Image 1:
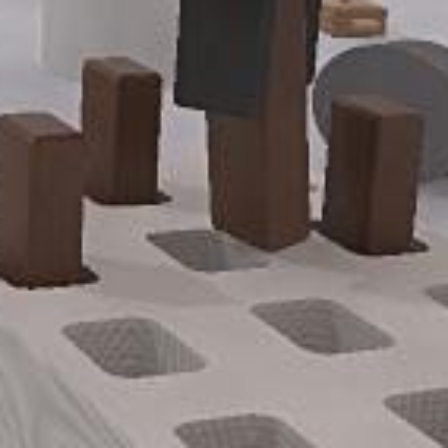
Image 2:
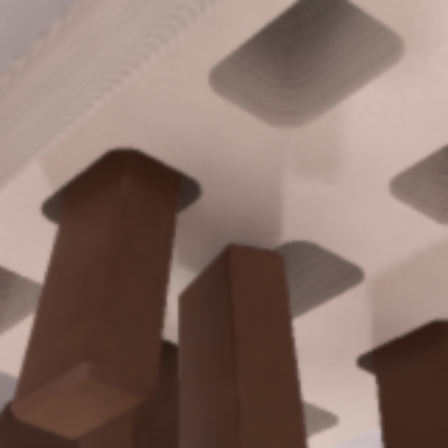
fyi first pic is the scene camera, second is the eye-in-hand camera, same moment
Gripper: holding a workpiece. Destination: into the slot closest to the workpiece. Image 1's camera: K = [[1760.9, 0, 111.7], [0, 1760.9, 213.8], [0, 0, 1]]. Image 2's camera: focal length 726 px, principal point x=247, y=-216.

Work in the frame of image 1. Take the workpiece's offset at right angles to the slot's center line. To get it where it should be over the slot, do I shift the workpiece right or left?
left
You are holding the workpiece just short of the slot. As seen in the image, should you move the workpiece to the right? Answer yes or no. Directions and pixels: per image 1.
No
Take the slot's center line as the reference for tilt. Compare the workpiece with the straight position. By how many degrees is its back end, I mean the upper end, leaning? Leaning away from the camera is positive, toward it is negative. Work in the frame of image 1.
-6°
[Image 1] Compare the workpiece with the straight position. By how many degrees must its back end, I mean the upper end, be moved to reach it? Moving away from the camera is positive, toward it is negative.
+6°
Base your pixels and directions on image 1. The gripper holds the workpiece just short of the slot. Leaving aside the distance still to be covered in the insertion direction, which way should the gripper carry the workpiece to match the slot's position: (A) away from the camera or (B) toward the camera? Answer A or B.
B
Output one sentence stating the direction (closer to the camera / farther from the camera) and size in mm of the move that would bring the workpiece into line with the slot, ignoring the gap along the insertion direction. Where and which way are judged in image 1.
Move it 5.8 mm closer to the camera.
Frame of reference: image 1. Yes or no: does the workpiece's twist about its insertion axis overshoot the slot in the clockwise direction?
No
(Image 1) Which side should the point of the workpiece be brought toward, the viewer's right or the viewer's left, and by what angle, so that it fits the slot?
The viewer's left, 6°
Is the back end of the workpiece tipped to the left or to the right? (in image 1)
left
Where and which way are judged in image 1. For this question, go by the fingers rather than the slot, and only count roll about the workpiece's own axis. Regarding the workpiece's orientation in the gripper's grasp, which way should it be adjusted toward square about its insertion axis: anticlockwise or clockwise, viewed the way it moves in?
Anticlockwise
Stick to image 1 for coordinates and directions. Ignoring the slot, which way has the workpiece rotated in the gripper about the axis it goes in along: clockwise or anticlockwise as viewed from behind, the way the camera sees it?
clockwise
